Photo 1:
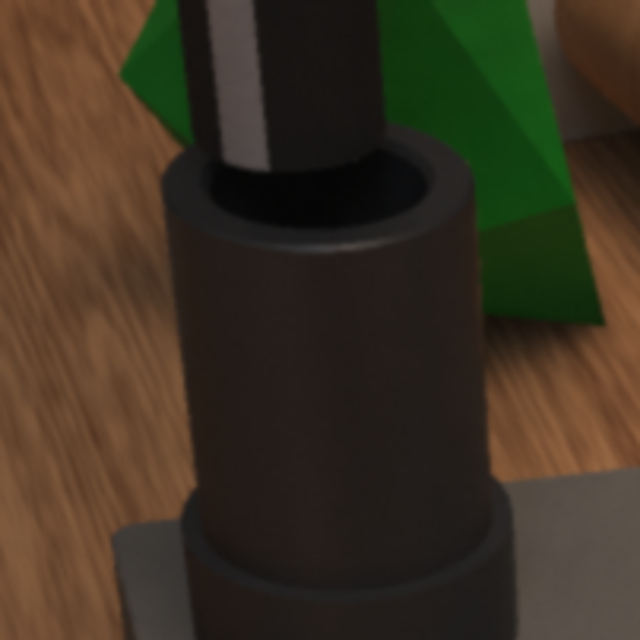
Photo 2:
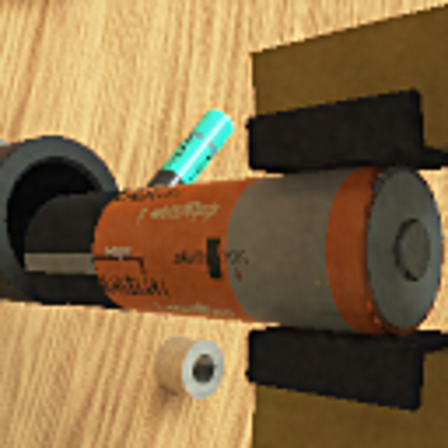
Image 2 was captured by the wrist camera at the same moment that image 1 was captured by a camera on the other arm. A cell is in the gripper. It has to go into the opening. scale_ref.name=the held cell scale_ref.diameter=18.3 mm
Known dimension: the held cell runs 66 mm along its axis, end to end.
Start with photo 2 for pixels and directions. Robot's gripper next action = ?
Shift the cell 5 mm up in the image. Then push it straight in.
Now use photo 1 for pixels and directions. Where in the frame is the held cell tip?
(289, 133)
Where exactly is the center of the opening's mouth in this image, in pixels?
(318, 178)
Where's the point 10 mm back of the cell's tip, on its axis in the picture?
(280, 32)
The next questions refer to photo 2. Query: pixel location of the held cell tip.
(68, 250)
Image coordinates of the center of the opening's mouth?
(59, 220)
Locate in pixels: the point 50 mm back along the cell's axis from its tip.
(303, 250)
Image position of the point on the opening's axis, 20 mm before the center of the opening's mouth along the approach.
(133, 216)
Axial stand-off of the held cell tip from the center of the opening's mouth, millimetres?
2 mm
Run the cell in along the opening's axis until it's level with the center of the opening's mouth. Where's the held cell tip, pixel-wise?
(60, 250)
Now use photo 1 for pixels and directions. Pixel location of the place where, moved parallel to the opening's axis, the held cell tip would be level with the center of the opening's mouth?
(291, 158)
